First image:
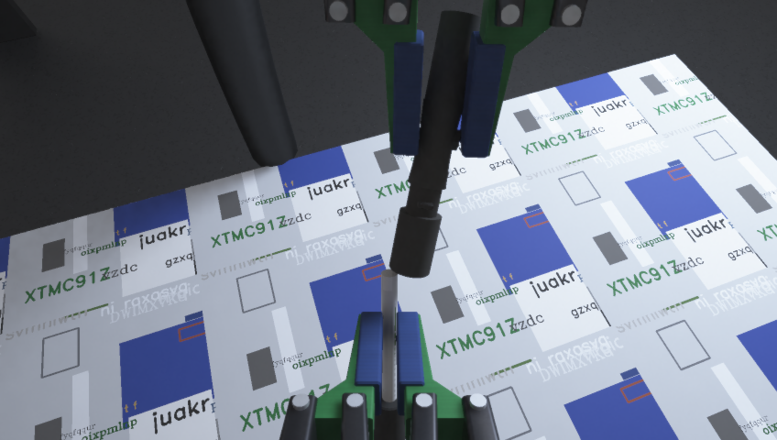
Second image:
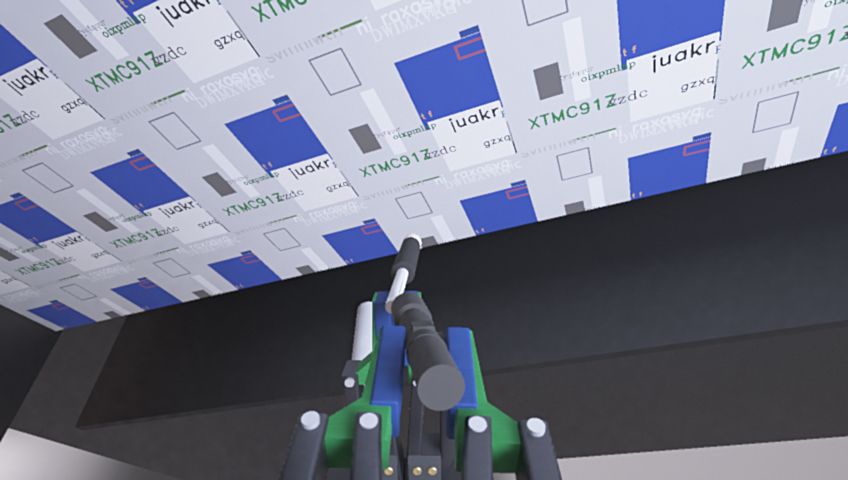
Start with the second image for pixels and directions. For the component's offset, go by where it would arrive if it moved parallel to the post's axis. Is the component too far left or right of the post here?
right
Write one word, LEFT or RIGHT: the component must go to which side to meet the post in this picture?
LEFT
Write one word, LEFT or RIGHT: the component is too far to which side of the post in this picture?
RIGHT
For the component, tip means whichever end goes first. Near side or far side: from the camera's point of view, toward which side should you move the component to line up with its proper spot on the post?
Far side
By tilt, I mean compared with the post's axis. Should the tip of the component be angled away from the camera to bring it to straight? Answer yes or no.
no
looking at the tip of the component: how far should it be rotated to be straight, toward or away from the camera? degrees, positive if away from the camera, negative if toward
-7°
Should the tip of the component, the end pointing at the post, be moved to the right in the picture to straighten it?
Yes
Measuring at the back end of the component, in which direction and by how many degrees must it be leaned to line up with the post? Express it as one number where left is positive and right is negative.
+8°
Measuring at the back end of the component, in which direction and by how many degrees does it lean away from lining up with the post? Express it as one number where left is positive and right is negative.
-8°
